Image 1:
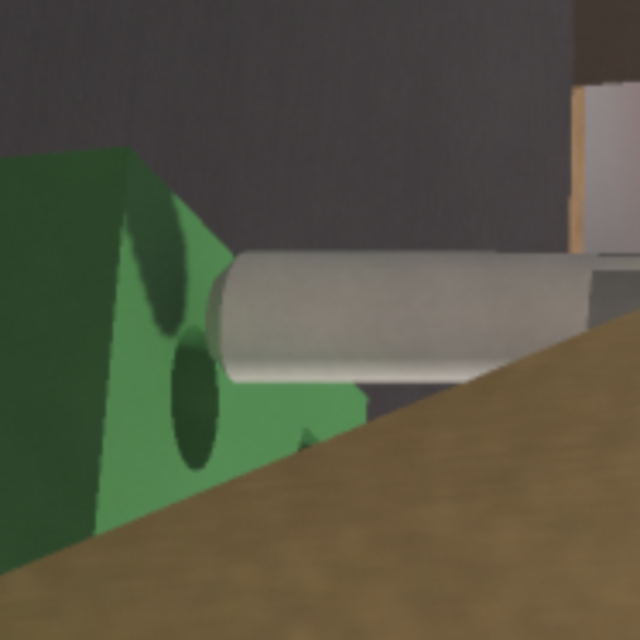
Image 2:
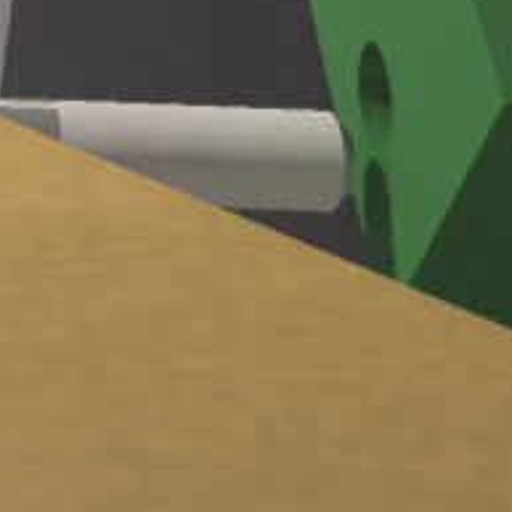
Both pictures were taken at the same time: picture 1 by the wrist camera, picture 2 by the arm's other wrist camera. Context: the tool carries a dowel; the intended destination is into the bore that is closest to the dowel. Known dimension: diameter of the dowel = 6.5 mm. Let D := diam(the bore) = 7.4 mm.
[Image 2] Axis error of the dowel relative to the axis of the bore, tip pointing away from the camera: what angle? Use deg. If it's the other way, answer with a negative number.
+4

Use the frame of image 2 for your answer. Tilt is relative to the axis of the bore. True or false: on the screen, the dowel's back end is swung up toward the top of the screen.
True

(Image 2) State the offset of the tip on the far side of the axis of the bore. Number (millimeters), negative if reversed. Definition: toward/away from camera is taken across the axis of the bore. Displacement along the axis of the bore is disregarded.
+1

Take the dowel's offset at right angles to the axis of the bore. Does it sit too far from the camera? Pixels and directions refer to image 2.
Yes.
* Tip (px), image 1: [219, 317]
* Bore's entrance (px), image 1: [195, 397]
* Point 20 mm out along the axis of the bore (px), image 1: [593, 358]
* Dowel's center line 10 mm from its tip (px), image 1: [421, 316]
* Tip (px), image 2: [344, 162]
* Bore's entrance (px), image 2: [374, 98]
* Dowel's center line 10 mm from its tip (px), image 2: [189, 155]
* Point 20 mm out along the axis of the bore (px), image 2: [60, 105]
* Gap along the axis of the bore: 2 mm
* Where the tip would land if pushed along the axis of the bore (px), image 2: [374, 161]
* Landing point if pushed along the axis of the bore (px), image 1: [181, 320]
